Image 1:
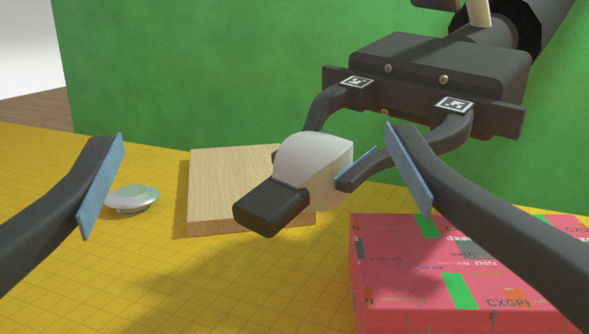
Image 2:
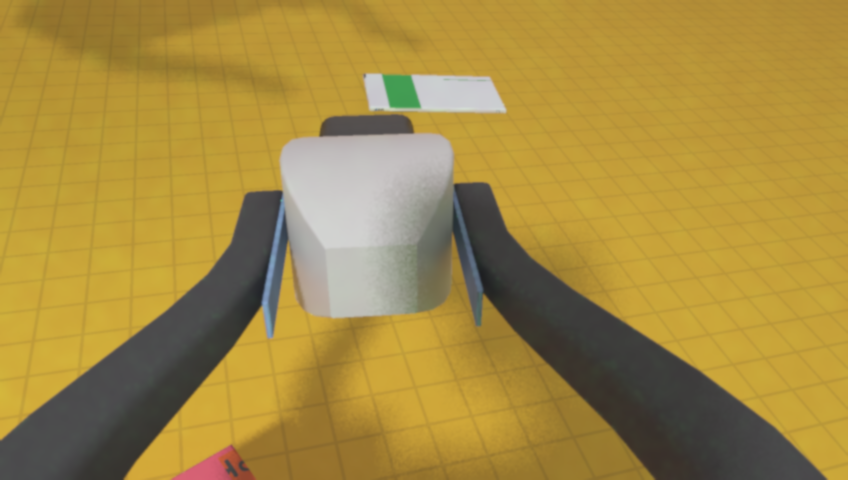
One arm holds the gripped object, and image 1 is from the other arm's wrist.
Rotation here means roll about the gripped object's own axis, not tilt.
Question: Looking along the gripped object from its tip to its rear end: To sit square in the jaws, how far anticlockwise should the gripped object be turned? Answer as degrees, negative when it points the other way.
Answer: 0.0

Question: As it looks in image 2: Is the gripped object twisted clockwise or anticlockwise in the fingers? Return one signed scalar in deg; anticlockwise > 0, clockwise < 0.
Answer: 0.0
